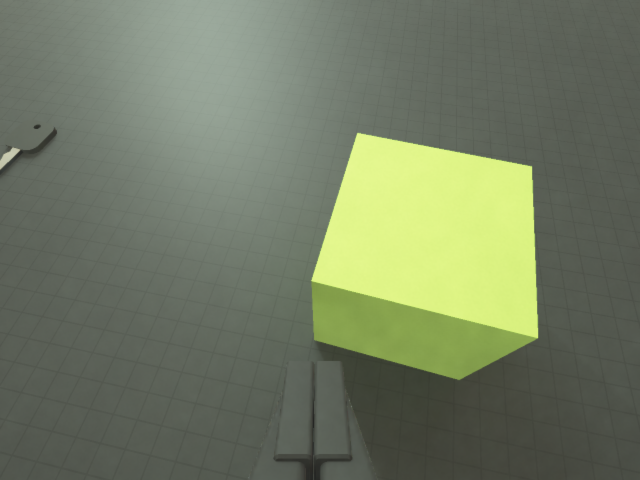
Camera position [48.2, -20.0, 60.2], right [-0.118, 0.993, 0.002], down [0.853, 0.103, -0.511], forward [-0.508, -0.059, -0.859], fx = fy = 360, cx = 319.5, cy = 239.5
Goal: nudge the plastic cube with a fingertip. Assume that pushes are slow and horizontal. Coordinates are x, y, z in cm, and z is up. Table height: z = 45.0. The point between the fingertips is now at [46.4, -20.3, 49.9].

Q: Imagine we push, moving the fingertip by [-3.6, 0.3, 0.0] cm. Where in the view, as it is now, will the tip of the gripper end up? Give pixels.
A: [338, 259]

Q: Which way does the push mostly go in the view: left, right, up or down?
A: up

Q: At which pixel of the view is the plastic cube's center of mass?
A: [410, 262]

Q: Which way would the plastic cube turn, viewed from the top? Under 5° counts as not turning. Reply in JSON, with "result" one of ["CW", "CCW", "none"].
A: {"result": "CW"}

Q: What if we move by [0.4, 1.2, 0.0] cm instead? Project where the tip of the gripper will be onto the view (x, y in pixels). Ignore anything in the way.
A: [356, 396]

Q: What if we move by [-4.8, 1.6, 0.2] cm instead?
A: [379, 229]

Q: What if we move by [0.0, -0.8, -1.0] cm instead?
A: [287, 378]

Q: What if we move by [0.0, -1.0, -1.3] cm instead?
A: [282, 379]
